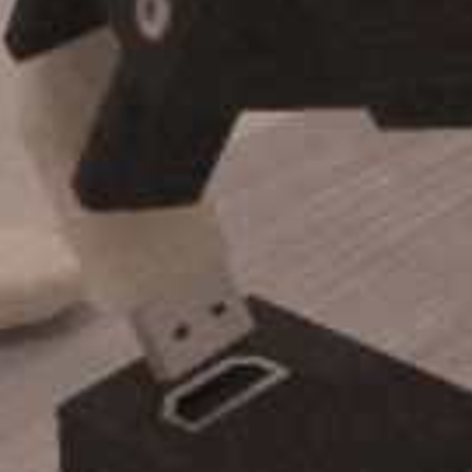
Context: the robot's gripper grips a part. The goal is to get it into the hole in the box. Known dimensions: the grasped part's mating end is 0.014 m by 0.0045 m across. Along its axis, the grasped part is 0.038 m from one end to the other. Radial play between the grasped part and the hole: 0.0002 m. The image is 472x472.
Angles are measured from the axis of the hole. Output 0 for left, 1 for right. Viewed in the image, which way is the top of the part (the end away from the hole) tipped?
0
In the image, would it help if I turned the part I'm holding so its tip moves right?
No
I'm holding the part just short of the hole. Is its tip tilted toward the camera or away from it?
Toward the camera.
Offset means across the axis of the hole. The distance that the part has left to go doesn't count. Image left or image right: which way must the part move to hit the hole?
Image right
